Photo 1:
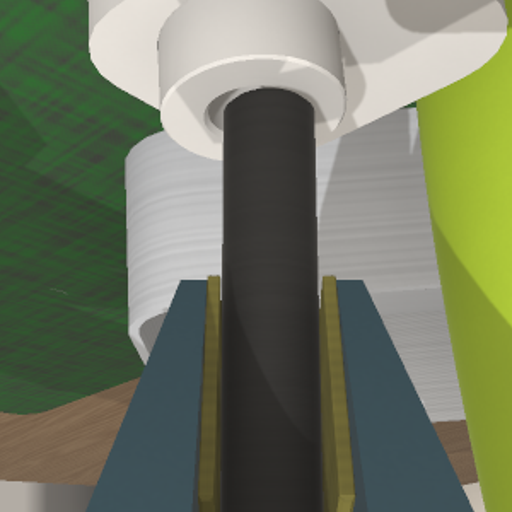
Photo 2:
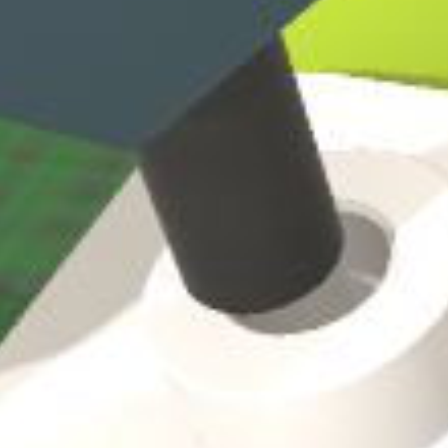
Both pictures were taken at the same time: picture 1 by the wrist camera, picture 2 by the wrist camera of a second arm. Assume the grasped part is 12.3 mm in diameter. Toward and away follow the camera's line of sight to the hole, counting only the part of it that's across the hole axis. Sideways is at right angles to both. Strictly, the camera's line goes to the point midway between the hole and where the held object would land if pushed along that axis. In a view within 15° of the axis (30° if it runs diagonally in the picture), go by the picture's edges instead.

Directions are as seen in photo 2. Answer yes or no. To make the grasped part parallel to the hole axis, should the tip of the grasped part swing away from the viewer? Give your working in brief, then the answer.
Tip at (265, 259)
10 mm back along its center line: (235, 173)
If it were straight, that would be at (223, 172)
The difference has a component of 5.5 px toward the viewer
At about 8.8 px/mm, that's 5.5 / 8.8 = 0.6 mm
Its back end leans asin(0.6 / 10) = 3° that way, so its tip points away from the viewer
Final answer: No
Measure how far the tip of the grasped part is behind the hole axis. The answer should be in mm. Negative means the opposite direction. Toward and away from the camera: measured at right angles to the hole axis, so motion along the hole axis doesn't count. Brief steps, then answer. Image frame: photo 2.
Photo 2: tip at (265, 259), hole at (307, 264)
Photo 1: tip at (269, 108), hole at (253, 115)
Let g be the gap along the axis, d the offset away from photo 2's camera, and s the offset to the right in photo 2
s ≈ -2.6 mm
In photo 2 it looks 1.8 mm out along the axis: 0.72 g + 0.69 d + 0.01 s = 1.8
In photo 1 it looks 2.1 mm across the axis (right is positive): 1.0 d - 0.09 s = 2.1
Solving: g = 0.7 mm, d = 1.9 mm
Final answer: 1.9
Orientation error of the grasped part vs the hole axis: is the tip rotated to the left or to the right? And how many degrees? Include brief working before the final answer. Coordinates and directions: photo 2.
Tip at (265, 259)
10 mm back along its center line: (235, 173)
If it were straight, that would be at (223, 172)
The difference has a component of 10.5 px to the right
At about 14.28 px/mm, that's 10.5 / 14.28 = 0.7 mm
Its back end leans asin(0.7 / 10) = 4° that way, so its tip points to the left
Final answer: 4° left
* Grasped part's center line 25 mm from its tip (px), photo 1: (270, 285)
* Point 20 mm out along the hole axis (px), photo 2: (223, 84)
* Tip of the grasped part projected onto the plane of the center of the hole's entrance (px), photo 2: (268, 264)
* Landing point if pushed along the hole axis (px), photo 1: (268, 104)
